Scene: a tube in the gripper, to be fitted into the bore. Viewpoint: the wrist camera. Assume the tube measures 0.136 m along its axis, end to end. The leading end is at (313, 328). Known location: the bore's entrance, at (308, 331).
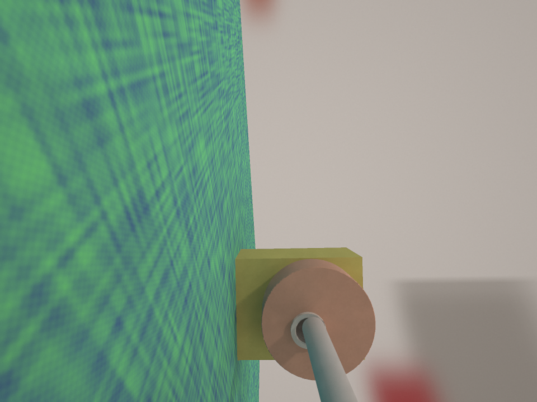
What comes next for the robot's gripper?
Move the tube 0.004 m to the left and 0.002 m further from the camera. Then guide it straight in.
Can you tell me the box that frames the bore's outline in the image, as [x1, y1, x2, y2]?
[296, 318, 321, 343]
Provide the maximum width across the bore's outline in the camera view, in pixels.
26
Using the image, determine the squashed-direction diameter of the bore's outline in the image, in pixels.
25
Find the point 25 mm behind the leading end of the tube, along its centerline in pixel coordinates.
(320, 348)
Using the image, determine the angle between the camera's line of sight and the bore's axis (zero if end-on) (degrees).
27.6
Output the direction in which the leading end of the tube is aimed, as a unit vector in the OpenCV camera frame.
[0.03, 0.00, 1.00]
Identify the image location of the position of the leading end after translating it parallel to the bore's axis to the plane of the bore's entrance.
(313, 327)
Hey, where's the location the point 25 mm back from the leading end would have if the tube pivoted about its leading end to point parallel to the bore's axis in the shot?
(320, 347)
